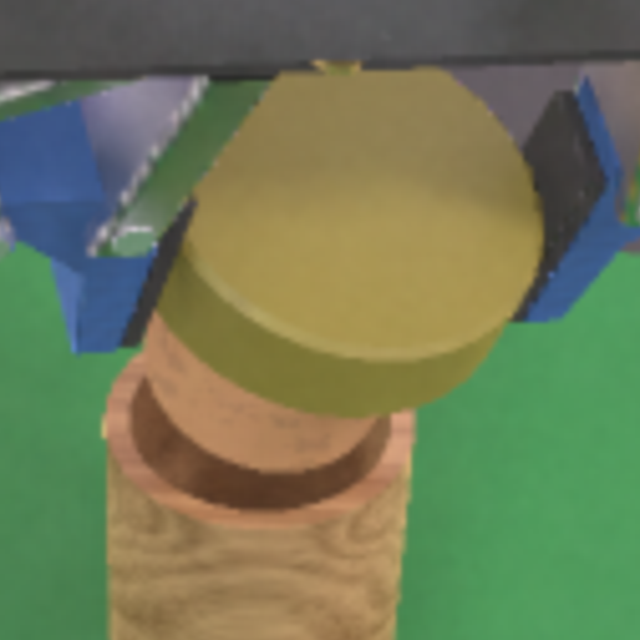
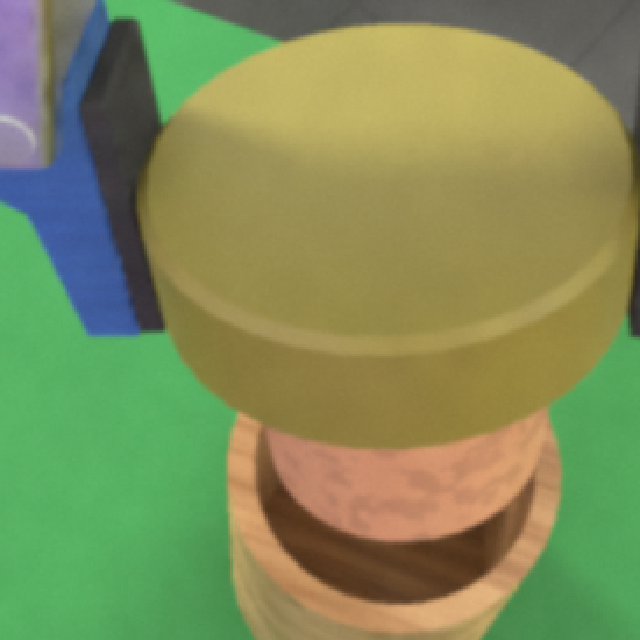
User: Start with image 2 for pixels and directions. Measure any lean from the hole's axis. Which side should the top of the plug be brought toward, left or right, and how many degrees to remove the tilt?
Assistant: Right, 12°
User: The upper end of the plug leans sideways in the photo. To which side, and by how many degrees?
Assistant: Left, 12°
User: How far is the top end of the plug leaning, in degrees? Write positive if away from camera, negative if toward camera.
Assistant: +15°
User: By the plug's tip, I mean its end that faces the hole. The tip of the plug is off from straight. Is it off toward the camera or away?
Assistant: toward
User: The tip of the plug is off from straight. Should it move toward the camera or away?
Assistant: away
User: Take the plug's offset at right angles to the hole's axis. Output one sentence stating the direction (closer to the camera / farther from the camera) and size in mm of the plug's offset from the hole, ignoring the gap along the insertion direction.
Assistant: The plug is 0.9 mm farther from the camera.
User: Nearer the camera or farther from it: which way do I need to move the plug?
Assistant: Nearer the camera.
